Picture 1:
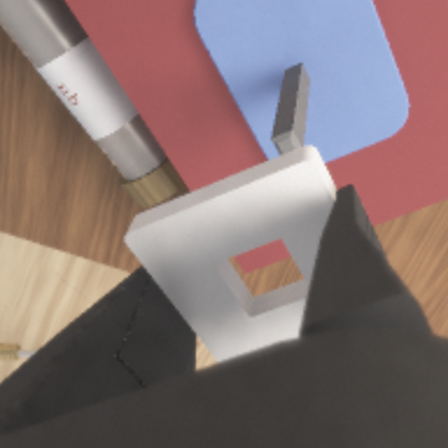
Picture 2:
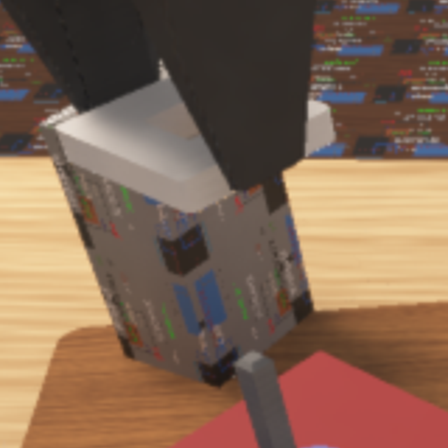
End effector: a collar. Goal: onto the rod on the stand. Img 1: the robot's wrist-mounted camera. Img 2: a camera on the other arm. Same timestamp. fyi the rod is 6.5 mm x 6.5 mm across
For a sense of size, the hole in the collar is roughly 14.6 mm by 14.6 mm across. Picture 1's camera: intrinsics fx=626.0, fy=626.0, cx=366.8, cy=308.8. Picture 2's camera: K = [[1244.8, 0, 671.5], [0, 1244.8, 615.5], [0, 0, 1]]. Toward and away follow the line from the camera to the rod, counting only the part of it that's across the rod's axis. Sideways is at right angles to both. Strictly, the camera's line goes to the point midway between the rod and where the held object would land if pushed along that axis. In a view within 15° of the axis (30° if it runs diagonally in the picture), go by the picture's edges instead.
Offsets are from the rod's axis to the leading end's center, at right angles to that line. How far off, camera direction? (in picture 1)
2.1 mm too far from the camera.

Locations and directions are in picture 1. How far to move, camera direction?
2.1 mm toward the camera.
